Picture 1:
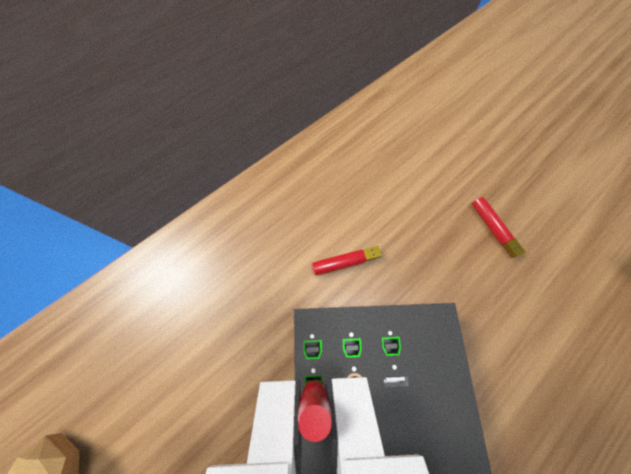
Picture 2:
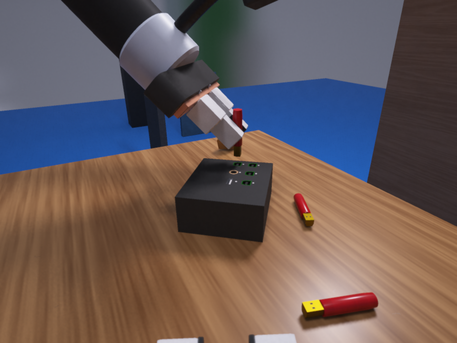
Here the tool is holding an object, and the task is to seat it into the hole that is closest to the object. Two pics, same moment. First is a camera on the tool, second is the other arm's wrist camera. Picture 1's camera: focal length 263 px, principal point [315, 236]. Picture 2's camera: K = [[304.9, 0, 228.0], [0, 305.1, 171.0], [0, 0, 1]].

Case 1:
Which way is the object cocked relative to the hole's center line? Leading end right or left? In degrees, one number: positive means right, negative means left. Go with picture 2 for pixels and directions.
0

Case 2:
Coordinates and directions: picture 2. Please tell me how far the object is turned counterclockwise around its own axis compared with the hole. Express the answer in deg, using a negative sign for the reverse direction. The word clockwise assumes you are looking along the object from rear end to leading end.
0

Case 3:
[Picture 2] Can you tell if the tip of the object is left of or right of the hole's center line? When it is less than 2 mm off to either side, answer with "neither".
neither
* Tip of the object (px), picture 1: [313, 389]
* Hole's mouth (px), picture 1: [313, 385]
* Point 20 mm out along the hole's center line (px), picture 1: [314, 393]
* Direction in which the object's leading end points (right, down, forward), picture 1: [-0.01, 0.34, 0.94]
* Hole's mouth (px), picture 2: [237, 164]
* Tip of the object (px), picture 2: [237, 155]
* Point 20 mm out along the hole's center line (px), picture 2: [237, 147]
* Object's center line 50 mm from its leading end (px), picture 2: [237, 109]
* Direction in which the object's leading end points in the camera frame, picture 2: [0.01, 0.91, 0.42]
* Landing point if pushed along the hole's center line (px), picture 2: [237, 164]
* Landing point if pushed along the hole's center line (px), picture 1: [313, 385]
